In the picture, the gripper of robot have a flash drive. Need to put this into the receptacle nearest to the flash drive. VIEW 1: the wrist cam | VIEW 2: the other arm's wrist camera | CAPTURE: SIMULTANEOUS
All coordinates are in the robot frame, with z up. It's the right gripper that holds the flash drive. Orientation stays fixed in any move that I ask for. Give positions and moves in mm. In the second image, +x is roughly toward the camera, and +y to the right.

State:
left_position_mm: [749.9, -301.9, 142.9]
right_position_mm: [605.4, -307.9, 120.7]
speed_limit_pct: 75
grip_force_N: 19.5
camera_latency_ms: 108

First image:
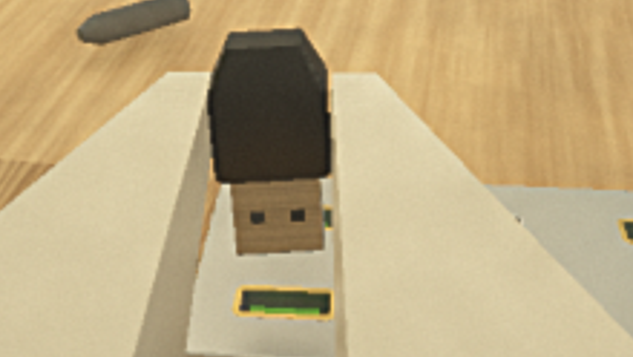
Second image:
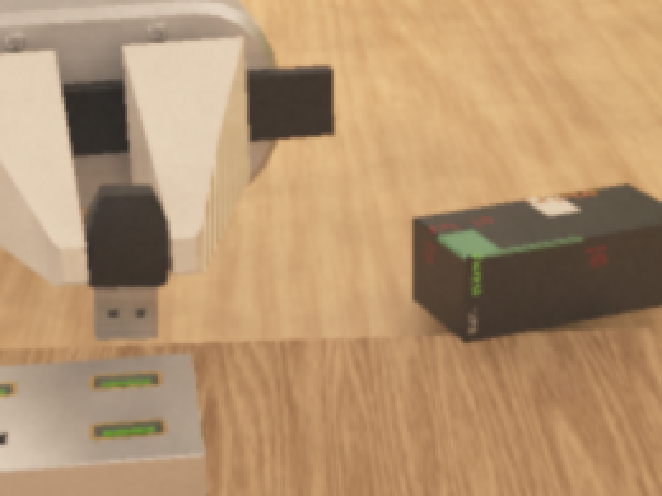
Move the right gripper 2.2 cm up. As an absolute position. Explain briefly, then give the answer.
Now at [605.4, -307.9, 120.7]
Move by [0.0, 0.0, 22.0]
x: 605.4 + 0.0 = 605.4
y: -307.9 + 0.0 = -307.9
z: 120.7 + 22.0 = 142.7
Final answer: [605.4, -307.9, 142.7]
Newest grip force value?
19.5 N
